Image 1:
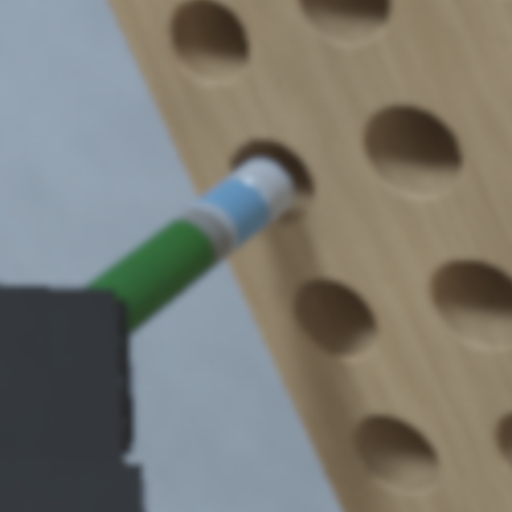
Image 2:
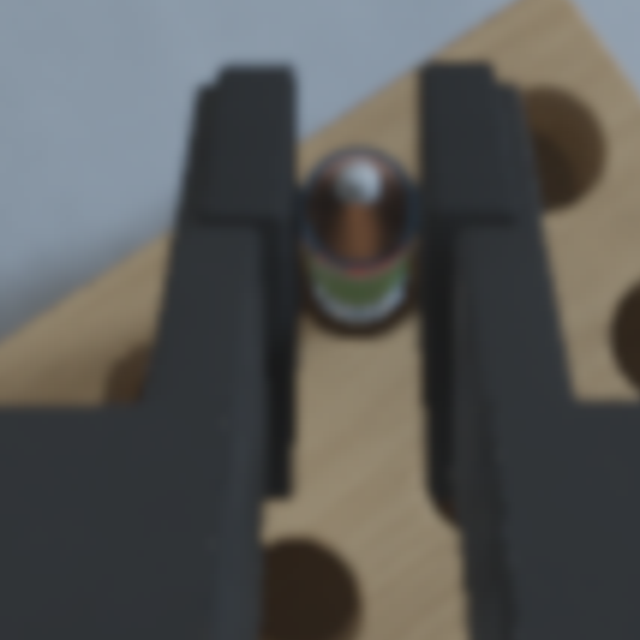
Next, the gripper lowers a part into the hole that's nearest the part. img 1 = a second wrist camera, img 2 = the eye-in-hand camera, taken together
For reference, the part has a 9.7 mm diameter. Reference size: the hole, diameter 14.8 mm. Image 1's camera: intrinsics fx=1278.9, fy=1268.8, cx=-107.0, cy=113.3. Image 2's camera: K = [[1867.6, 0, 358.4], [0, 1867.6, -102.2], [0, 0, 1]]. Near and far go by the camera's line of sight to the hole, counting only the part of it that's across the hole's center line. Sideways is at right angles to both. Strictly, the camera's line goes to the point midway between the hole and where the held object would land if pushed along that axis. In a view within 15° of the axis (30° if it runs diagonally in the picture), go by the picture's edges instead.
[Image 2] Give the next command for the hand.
It's lined up and straight, so slide it straight in.
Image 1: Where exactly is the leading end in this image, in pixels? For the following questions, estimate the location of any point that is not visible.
(269, 184)
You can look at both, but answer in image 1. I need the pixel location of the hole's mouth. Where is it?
(271, 181)
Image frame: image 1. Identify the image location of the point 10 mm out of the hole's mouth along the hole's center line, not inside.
(238, 206)
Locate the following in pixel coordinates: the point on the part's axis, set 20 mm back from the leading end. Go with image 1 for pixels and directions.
(202, 237)
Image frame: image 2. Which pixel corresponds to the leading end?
(358, 277)
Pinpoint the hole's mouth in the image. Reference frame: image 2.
(357, 275)
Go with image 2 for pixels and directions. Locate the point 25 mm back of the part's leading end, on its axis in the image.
(358, 256)
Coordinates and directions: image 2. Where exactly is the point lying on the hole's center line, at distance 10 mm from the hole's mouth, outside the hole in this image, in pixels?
(357, 267)
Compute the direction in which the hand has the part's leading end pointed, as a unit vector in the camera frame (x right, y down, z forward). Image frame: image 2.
[0.00, 0.28, 0.96]
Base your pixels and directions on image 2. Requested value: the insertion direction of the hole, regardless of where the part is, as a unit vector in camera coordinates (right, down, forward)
[0.00, 0.28, 0.96]
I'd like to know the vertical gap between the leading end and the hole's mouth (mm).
1.2
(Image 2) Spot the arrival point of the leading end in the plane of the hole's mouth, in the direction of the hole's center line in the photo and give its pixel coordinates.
(358, 278)
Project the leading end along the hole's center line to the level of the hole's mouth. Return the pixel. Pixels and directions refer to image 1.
(273, 181)
